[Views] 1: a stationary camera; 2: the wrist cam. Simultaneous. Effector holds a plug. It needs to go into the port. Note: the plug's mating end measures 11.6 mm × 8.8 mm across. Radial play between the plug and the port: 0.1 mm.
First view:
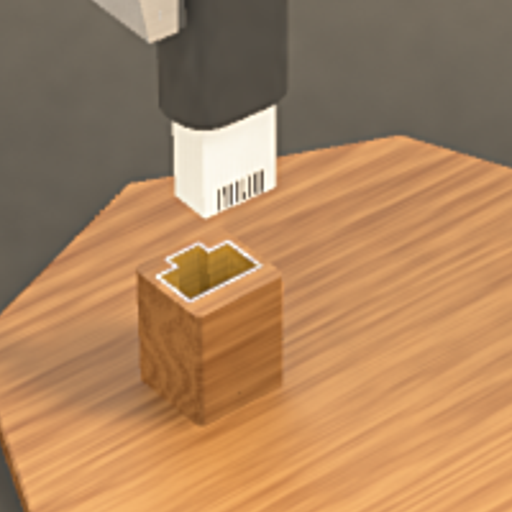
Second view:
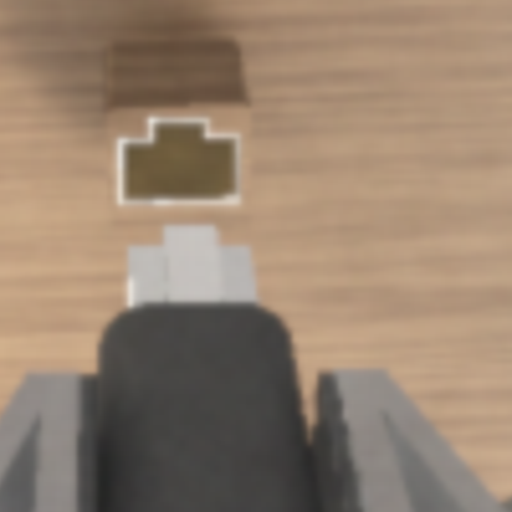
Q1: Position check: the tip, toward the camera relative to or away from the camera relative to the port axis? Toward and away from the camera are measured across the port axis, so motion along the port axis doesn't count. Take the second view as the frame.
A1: Away

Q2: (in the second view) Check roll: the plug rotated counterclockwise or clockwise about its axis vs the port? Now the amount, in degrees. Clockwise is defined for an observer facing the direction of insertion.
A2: Clockwise, 2 degrees

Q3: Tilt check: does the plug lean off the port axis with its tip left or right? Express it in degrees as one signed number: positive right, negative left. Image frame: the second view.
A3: 0

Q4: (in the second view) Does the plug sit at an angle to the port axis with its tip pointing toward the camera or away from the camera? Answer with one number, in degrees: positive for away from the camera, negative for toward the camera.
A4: 0

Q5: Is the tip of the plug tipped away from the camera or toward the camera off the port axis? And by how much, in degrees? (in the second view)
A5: 0 degrees
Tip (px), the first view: x=225, y=192
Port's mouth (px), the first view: x=209, y=271
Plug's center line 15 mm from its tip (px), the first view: x=223, y=98
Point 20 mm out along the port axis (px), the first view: x=205, y=150
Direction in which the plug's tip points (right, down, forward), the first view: [0.01, 0.84, 0.53]
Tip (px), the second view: x=188, y=274
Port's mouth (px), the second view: x=179, y=170
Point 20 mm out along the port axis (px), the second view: x=188, y=261
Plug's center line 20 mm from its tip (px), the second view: x=197, y=383
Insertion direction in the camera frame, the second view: [0.00, -0.34, 0.94]
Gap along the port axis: 15 mm
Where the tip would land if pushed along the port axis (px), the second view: x=181, y=204
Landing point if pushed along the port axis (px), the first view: x=227, y=284

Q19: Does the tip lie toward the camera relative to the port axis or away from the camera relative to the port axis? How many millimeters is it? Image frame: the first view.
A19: Toward, 3 mm

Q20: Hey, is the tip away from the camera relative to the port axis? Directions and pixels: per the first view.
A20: No

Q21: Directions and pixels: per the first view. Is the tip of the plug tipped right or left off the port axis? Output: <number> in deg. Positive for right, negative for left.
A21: 0

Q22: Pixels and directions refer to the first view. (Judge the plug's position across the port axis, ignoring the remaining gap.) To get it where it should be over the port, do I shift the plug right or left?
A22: left

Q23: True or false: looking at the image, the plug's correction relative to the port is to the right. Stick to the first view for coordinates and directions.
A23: False

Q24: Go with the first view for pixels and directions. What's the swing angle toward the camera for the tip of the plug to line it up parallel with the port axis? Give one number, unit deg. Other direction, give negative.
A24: 0
